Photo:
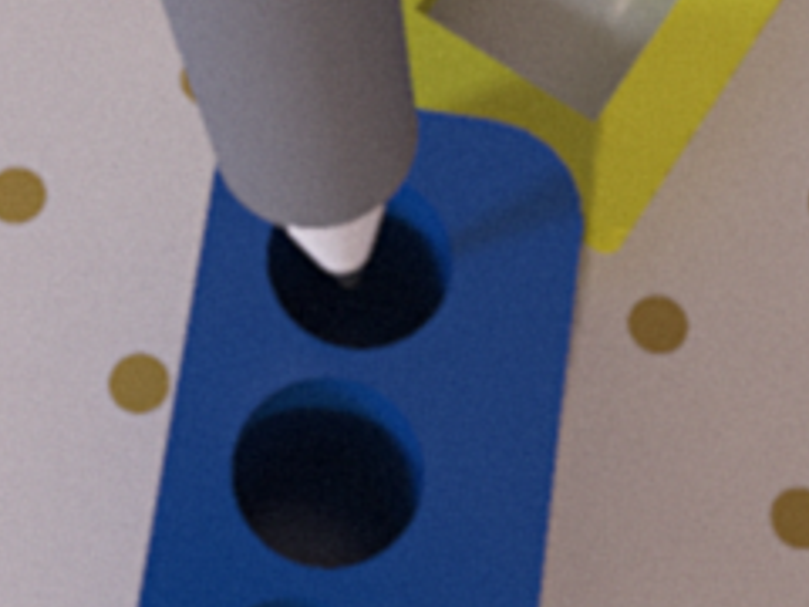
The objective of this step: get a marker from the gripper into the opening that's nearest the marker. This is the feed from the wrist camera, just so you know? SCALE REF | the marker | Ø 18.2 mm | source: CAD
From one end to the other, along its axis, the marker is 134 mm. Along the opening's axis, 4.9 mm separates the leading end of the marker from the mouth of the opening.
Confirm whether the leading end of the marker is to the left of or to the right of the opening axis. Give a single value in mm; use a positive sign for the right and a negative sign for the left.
-0.7
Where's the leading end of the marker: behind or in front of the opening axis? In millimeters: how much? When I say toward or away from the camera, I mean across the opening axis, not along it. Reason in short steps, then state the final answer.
Bottom at [349, 277], opening at [359, 259]
Gap along the axis ≈ 4.9 mm
Pushed straight in, it lands at [347, 291]
Its miss has a component of 34.3 px toward the viewer
Scale that way ≈ 9.07 px/mm
Offset = 34.3 / 9.07 = 3.8 mm
So: In front, 3.8 mm
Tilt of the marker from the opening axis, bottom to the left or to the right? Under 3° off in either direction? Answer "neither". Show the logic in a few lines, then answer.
Bottom at [349, 277]
50 mm back along its center line: [308, 103]
If it were straight, that would be at [381, 100]
The difference has a component of 70.7 px to the left
At about 11.68 px/mm, that's 70.7 / 11.68 = 6.1 mm
Its top leans asin(6.1 / 50) = 7° that way, so its bottom points to the right
So: Right
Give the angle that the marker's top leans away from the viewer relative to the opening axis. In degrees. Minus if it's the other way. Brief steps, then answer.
Bottom at [349, 277]
50 mm back along its center line: [308, 103]
If it were straight, that would be at [381, 100]
The difference has a component of 14.7 px toward the viewer
At about 10.86 px/mm, that's 14.7 / 10.86 = 1.4 mm
Its top leans asin(1.4 / 50) = 2° that way, so its bottom points away from the viewer
So: -2
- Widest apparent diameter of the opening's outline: 188 px
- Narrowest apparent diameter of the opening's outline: 178 px
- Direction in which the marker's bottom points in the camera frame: [0.08, 0.40, 0.91]
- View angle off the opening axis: 18°
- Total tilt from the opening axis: 7°
